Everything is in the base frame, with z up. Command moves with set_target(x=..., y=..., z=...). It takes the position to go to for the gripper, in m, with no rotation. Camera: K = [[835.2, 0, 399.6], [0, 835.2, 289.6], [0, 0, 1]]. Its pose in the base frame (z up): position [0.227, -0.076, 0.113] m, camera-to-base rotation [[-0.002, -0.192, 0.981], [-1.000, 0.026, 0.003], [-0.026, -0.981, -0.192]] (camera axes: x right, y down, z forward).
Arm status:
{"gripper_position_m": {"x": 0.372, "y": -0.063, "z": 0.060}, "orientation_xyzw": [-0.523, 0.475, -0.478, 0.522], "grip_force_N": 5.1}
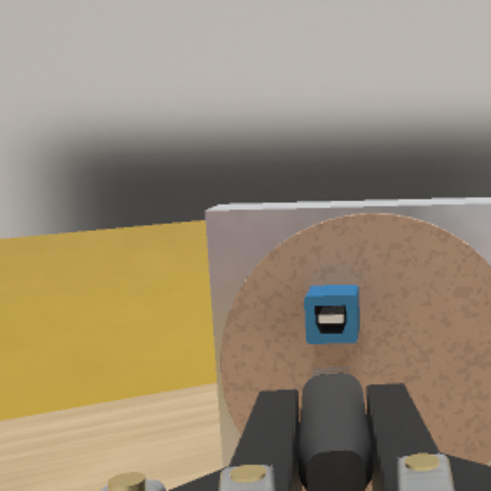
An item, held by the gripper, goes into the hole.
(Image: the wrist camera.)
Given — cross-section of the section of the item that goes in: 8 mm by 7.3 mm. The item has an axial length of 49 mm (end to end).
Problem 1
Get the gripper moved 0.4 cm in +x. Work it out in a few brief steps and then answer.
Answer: Now at {"x": 0.372, "y": -0.063, "z": 0.060}
Move by {"x": 0.004, "y": 0.000, "z": 0.000}
x: 0.372 + 0.004 = 0.376
y: -0.063 + 0.000 = -0.063
z: 0.060 + 0.000 = 0.060
Answer: set_target(x=0.376, y=-0.063, z=0.060)
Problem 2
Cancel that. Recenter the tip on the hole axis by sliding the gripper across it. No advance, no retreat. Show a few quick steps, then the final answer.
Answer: Now at {"x": 0.372, "y": -0.063, "z": 0.060}
Move by {"x": 0.000, "y": 0.003, "z": 0.004}
x: 0.372 + 0.000 = 0.372
y: -0.063 + 0.003 = -0.060
z: 0.060 + 0.004 = 0.064
Answer: set_target(x=0.372, y=-0.060, z=0.064)
